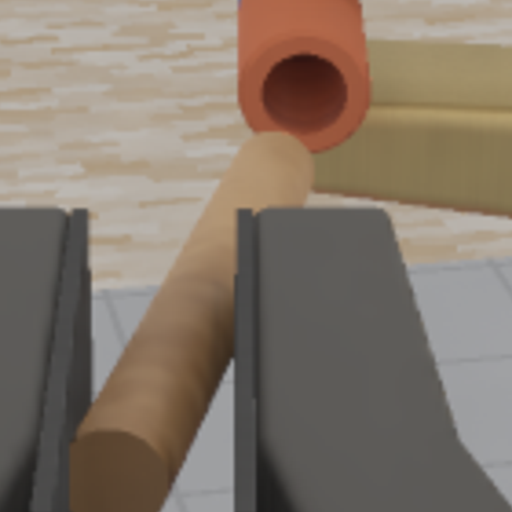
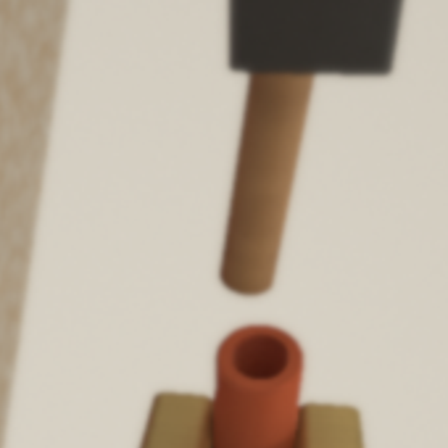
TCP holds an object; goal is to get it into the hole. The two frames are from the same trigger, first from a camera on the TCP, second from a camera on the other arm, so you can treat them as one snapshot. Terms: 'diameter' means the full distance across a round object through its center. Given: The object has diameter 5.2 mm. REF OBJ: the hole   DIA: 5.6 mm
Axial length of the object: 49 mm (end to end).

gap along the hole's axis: 9 mm
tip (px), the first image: (274, 171)
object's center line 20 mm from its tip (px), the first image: (220, 274)
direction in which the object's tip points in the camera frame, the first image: [0.14, -0.34, 0.93]
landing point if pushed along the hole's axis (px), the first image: (272, 119)
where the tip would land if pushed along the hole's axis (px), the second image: (242, 338)
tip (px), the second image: (246, 277)
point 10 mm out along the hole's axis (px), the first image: (307, 151)
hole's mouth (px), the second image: (260, 356)
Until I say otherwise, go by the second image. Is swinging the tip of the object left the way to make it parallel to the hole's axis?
no
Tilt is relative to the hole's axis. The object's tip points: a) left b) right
a
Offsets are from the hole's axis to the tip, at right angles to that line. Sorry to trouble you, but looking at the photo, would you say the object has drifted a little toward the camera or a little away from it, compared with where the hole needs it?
away
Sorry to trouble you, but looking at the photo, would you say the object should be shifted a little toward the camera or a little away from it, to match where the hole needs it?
toward
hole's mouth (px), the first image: (304, 94)
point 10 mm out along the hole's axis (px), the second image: (265, 288)
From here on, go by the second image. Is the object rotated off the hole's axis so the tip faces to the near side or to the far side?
near side
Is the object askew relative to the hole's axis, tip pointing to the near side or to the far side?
near side
